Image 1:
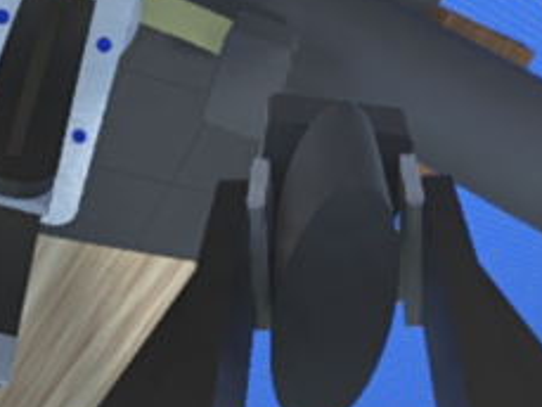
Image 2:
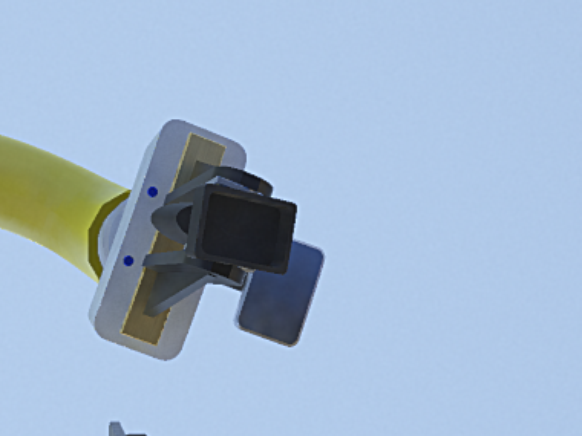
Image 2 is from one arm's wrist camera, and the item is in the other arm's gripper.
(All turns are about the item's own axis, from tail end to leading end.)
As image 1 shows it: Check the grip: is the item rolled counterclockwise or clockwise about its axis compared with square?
Clockwise
